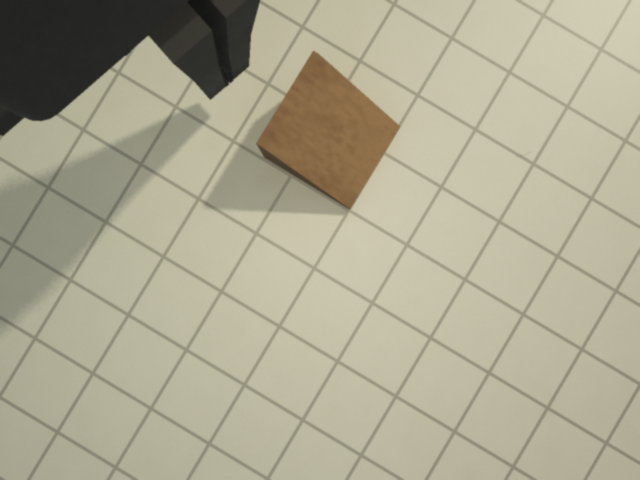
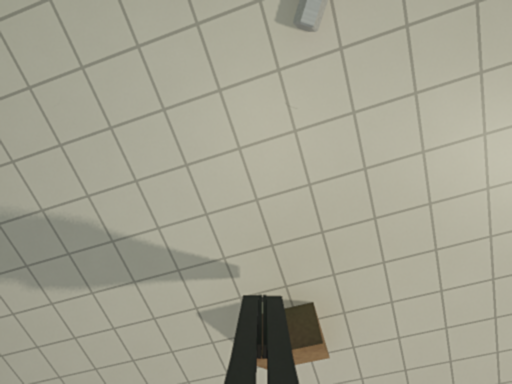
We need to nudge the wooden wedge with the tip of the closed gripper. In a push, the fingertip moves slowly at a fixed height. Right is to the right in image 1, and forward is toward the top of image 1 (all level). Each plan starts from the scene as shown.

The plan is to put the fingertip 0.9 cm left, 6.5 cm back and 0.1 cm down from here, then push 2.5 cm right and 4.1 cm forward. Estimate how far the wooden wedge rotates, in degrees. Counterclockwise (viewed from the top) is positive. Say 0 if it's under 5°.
-19

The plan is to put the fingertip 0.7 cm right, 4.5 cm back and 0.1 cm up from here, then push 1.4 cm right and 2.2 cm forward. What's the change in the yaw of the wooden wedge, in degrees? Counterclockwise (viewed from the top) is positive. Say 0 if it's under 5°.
-19

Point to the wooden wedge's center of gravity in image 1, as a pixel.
[320, 130]

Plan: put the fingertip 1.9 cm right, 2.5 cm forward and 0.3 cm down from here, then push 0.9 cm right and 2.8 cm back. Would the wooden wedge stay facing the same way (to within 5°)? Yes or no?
No

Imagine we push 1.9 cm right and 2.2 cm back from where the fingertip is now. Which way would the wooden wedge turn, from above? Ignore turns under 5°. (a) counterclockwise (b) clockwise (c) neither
a

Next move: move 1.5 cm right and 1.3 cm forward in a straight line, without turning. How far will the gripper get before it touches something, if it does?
All the way

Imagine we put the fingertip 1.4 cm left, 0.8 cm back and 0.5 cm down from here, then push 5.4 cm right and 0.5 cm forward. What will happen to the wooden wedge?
It slides, and turns clockwise by about 25° (seen from above).

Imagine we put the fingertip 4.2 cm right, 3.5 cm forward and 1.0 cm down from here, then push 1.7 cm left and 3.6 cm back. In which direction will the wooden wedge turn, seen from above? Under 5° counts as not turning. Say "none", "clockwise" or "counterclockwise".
counterclockwise

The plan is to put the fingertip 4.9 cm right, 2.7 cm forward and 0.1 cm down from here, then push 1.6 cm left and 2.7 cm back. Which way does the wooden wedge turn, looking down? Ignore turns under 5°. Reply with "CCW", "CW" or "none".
CCW

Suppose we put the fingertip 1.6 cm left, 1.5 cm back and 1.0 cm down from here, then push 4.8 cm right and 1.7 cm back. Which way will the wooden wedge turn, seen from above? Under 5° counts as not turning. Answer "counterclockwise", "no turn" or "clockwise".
counterclockwise

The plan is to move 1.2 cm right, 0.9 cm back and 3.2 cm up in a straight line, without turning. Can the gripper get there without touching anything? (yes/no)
yes
